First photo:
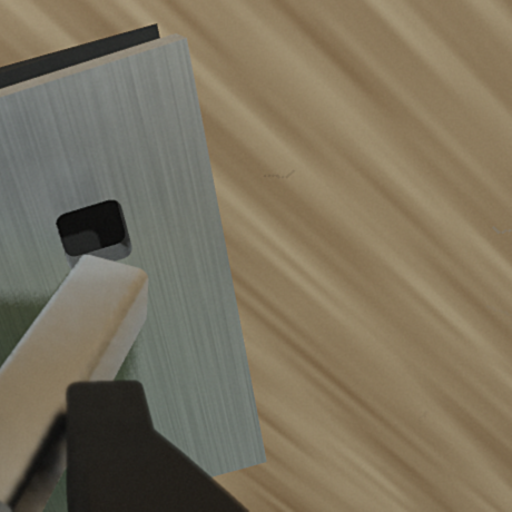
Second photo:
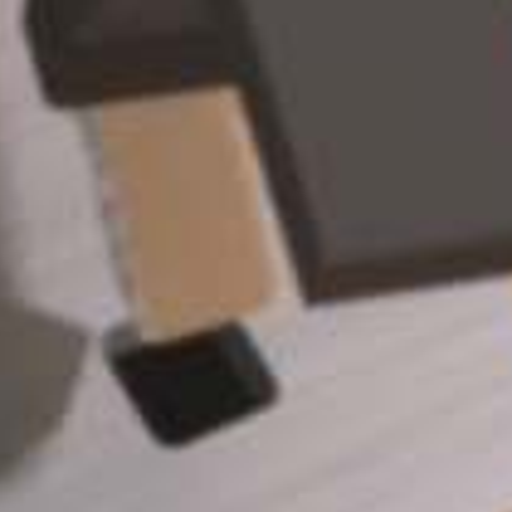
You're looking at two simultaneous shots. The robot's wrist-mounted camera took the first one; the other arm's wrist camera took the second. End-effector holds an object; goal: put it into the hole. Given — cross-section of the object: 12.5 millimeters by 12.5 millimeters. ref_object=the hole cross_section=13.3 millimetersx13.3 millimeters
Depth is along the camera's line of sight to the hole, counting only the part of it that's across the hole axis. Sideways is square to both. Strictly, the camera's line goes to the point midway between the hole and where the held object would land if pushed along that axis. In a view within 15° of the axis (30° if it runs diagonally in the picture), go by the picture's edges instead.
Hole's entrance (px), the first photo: (94, 236)
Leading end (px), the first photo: (113, 289)
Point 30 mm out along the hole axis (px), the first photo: (123, 316)
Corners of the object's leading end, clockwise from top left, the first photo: (79, 252), (148, 270), (146, 325), (81, 305)
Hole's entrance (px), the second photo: (189, 367)
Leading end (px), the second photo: (196, 288)
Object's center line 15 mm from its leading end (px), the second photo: (161, 140)
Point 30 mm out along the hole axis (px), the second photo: (248, 202)
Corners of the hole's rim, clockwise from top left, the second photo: (89, 335), (216, 281), (289, 399), (162, 456)
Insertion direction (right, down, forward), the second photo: [-0.16, 0.47, 0.87]
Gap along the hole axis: 17.1 mm
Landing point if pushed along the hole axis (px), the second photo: (165, 379)
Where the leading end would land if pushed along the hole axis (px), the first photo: (97, 247)
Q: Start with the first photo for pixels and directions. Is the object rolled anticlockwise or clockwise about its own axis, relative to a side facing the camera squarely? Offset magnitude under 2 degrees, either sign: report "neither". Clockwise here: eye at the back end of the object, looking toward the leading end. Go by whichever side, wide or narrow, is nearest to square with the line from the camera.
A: Anticlockwise
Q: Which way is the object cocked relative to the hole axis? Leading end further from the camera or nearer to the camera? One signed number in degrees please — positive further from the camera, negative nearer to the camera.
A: -1
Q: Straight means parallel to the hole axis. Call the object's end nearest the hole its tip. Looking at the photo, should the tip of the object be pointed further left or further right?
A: It should be pointed further left.
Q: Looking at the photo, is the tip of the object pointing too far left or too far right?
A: It's pointing too far right.
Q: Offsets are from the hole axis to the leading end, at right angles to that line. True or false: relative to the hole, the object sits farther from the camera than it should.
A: True
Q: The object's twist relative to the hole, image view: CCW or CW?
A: CW
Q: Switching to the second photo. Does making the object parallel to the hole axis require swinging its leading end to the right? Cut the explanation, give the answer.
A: No
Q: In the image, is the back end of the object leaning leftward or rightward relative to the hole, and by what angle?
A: Leftward, 27°
